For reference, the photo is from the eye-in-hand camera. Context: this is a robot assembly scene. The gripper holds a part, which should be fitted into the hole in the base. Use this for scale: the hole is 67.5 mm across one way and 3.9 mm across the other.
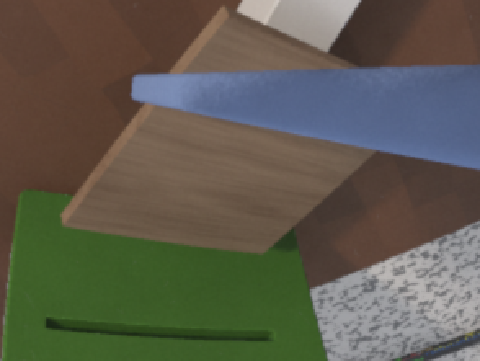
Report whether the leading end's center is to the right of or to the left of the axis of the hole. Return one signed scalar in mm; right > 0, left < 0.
-7.2
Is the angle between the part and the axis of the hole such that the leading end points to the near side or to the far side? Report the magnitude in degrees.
Near side, 7°
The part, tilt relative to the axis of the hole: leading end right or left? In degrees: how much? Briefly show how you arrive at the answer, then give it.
Leading end at (171, 238)
50 mm back along its center line: (283, 121)
If it were straight, that would be at (220, 102)
The difference has a component of 66.7 px right
At about 4.35 px/mm, that's 66.7 / 4.35 = 15.3 mm
Its tail end leans asin(15.3 / 50) = 18° that way, so its leading end points left
=> Left, 18°
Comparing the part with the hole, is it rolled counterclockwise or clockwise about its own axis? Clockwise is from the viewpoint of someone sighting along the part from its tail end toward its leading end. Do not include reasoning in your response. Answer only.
Counterclockwise
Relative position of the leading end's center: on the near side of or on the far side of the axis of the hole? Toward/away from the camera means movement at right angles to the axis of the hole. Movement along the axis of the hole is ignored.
Far side
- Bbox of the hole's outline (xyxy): [45, 316, 275, 341]
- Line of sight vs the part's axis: 49°
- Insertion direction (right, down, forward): [-0.37, 0.76, 0.52]
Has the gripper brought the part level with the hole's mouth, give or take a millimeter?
No
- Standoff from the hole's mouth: 21.9 mm
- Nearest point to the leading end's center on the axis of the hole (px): (180, 291)
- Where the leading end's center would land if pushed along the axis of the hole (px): (156, 281)
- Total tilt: 19°
